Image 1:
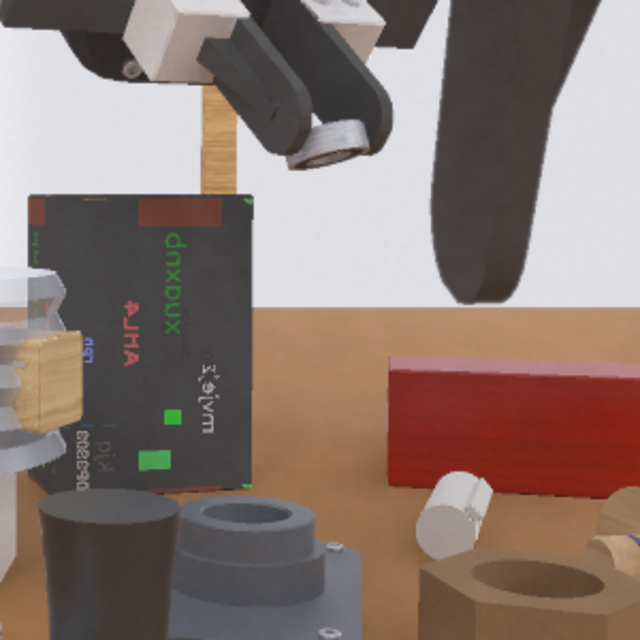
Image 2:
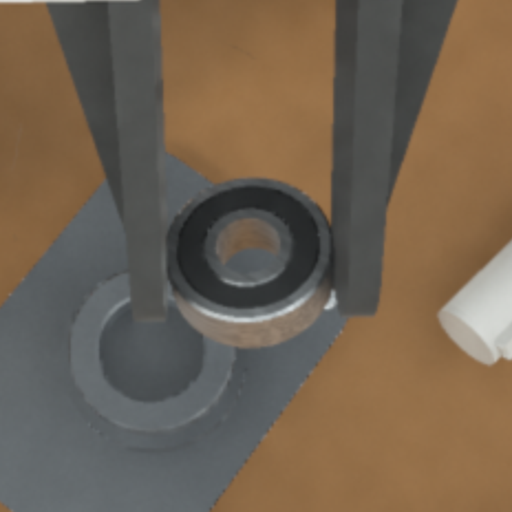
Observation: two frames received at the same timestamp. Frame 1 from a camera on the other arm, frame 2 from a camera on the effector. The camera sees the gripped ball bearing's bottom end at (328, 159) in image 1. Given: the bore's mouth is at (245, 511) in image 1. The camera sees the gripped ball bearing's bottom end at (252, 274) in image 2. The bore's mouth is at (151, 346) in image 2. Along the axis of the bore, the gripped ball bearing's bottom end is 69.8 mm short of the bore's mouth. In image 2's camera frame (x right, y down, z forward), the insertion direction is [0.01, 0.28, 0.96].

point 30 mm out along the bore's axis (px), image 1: (246, 361)
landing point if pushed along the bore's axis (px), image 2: (239, 389)
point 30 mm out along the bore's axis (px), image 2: (138, 302)
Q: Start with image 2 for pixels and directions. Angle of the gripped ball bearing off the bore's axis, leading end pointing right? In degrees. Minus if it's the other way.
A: 6
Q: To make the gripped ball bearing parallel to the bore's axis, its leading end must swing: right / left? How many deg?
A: left, 6 degrees
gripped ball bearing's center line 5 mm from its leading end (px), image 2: (248, 247)
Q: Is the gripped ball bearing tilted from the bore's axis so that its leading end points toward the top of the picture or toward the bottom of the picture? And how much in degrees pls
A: down, 15 degrees
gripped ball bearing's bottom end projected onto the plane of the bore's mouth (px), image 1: (325, 512)
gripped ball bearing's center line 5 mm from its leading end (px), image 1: (322, 134)
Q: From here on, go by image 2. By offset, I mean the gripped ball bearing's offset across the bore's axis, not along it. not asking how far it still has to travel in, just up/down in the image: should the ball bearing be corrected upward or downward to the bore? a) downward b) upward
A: b
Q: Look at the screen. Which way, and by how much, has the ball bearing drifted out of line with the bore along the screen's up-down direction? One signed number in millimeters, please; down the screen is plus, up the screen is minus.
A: +7.0 mm
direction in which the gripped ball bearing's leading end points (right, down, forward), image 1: [0.20, 0.97, -0.16]
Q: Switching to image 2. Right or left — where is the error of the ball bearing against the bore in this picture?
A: Right
